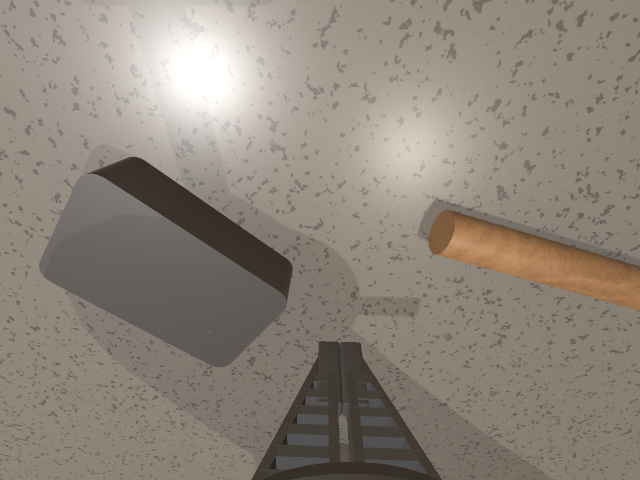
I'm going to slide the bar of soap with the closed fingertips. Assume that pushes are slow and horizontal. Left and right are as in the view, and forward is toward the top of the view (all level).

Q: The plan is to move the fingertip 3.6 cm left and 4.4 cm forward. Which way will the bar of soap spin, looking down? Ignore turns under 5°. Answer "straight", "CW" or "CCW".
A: CCW
